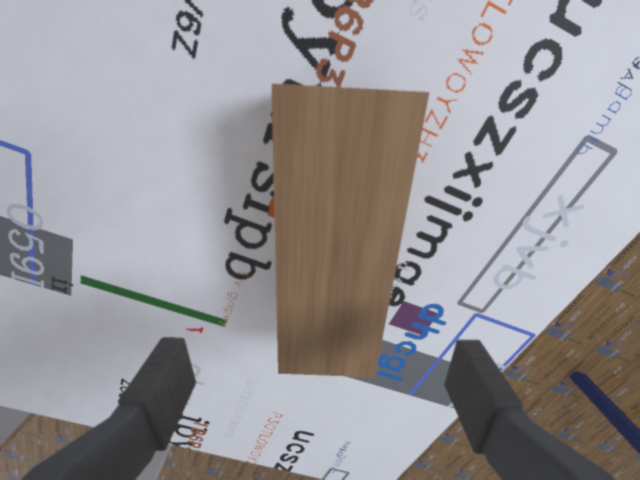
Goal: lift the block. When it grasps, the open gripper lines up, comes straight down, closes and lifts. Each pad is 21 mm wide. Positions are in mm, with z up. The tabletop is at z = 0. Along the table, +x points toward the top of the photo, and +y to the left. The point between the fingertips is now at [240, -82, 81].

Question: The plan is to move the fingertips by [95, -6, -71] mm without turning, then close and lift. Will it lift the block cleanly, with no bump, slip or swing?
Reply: Yes.

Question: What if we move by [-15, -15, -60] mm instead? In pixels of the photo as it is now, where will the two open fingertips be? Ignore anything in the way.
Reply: [265, 295] and [428, 296]

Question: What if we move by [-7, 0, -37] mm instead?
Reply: [225, 311] and [416, 312]
